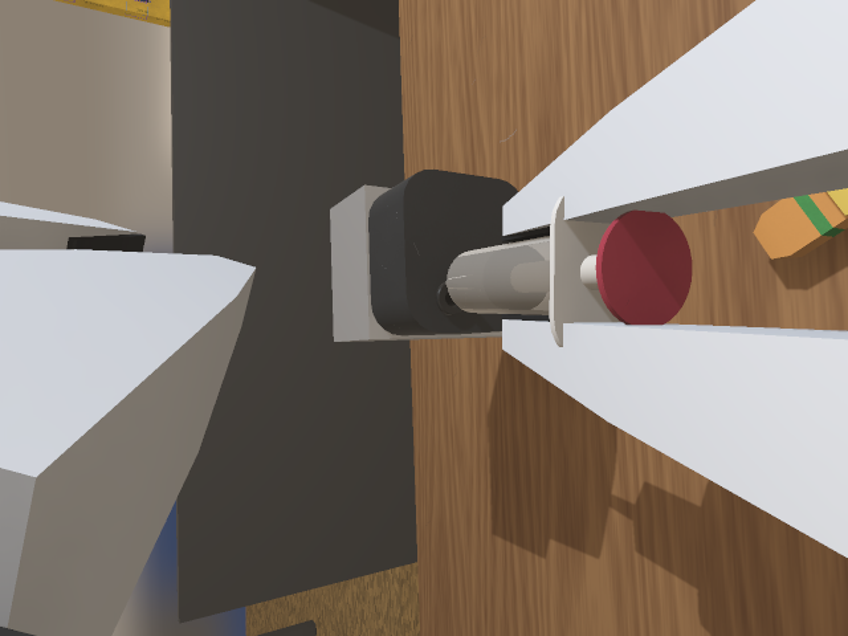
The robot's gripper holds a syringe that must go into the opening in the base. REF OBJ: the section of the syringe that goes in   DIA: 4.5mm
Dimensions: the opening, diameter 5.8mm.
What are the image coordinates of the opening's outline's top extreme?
(451, 289)
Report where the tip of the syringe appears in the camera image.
(450, 283)
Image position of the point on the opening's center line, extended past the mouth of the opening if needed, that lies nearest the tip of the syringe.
(453, 297)
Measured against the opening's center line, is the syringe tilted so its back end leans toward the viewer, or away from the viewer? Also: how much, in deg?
toward, 7 deg
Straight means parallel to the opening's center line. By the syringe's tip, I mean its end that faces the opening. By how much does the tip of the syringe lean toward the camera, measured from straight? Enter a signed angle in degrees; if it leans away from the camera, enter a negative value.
-7°
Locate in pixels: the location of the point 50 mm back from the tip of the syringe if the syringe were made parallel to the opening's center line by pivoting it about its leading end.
(557, 259)
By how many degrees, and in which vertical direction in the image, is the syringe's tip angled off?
4° up
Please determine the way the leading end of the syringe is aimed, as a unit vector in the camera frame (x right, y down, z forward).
[-0.40, -0.02, 0.92]
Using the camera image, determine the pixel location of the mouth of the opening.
(452, 298)
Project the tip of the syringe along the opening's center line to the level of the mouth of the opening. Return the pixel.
(450, 283)
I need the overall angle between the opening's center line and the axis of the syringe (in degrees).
8 deg
